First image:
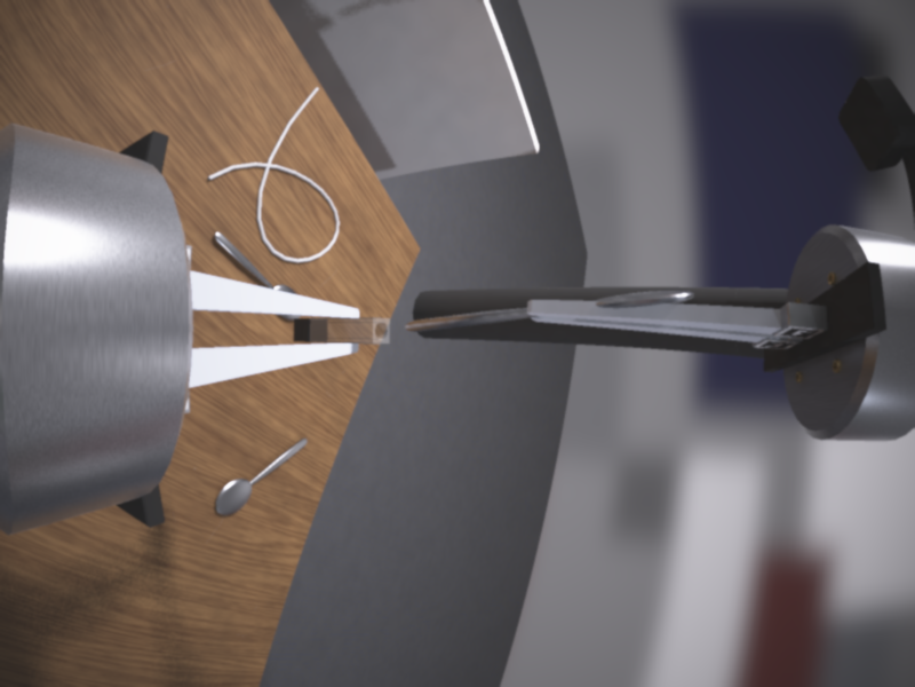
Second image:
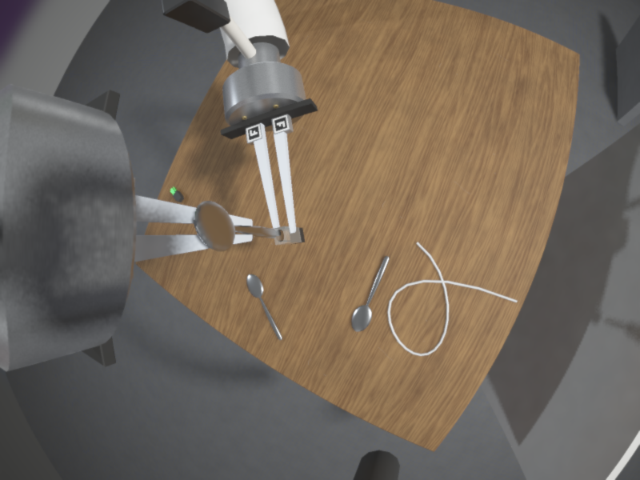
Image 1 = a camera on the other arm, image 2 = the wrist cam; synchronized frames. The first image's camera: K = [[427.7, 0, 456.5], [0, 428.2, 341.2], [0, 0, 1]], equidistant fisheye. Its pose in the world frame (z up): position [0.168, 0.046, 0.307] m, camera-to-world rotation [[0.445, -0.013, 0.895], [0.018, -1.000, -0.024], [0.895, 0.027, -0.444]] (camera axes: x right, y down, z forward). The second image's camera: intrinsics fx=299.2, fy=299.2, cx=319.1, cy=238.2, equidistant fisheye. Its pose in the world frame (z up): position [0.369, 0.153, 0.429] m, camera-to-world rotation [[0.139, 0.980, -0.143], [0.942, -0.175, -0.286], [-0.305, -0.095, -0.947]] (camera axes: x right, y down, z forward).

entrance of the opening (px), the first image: (381, 330)
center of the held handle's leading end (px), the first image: (408, 327)
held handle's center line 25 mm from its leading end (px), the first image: (461, 320)
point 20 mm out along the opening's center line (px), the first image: (421, 331)
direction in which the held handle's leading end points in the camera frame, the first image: [-0.93, 0.09, 0.36]
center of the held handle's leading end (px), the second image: (274, 233)
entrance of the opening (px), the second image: (279, 235)
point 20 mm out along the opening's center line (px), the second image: (269, 235)
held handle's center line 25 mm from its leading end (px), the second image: (264, 232)
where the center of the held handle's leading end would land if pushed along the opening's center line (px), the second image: (281, 233)
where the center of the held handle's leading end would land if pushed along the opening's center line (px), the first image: (380, 326)
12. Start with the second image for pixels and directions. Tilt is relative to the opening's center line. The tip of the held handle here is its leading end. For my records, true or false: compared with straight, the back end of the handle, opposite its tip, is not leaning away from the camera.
True
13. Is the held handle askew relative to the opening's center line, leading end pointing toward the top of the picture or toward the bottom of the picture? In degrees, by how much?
2 deg down
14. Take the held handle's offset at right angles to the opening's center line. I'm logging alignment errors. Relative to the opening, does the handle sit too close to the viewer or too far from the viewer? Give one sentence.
It sits too close to the viewer.
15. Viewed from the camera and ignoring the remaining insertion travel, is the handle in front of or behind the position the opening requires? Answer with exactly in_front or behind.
in_front
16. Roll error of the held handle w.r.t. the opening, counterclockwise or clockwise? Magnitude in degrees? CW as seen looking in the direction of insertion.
4 deg counterclockwise
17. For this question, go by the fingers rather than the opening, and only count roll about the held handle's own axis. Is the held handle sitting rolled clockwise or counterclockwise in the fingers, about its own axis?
counterclockwise
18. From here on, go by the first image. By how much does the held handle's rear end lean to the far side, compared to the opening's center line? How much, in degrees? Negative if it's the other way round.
0
